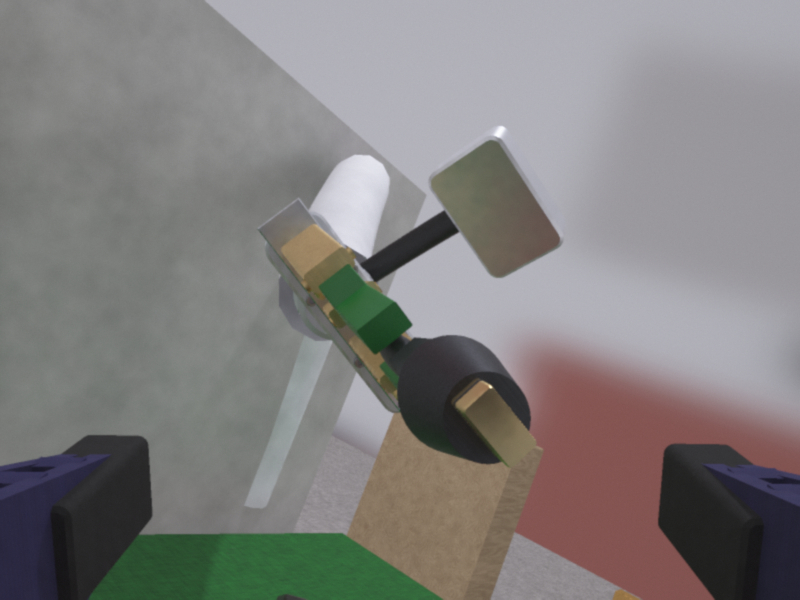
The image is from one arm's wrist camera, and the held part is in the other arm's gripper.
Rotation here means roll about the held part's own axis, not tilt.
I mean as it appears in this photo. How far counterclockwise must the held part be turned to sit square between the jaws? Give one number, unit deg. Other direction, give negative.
-2.6
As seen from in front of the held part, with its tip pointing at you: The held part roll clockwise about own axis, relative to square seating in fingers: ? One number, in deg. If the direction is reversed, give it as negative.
-2.6
